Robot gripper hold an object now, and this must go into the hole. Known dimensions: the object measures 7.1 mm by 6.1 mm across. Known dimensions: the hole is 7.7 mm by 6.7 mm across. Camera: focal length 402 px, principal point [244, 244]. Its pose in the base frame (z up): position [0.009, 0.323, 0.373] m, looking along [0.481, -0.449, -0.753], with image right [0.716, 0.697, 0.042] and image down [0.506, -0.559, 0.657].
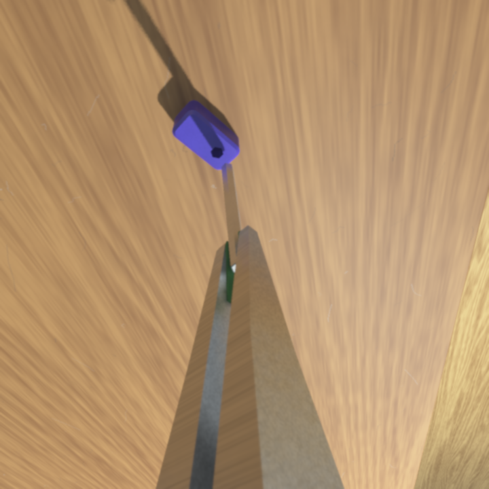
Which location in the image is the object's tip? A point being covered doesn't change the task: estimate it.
[227, 167]
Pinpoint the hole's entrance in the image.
[216, 152]
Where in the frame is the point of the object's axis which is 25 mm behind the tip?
[230, 193]
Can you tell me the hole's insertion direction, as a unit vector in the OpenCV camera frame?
[-0.04, -0.66, 0.75]
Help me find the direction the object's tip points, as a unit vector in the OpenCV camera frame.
[-0.09, -0.67, 0.74]
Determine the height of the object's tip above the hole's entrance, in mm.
8
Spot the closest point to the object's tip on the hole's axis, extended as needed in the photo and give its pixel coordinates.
[216, 159]
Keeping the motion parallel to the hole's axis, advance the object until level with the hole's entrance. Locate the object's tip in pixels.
[227, 160]
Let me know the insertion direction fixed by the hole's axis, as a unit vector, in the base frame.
[0.00, 0.00, -1.00]
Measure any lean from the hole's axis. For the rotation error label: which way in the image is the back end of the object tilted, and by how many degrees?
Right, 3°
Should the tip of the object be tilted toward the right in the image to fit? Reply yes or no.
yes
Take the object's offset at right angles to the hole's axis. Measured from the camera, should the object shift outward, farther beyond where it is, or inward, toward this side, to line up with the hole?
Inward
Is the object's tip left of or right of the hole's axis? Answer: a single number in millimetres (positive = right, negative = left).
+6
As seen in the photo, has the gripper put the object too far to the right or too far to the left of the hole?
It has put it too far to the right.
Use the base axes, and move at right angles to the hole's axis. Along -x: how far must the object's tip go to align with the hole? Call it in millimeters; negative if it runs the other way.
+8
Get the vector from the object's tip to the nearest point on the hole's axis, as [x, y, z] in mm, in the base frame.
[-7.8, -0.1, 0.0]
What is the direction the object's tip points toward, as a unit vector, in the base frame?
[-0.05, -0.02, -1.00]
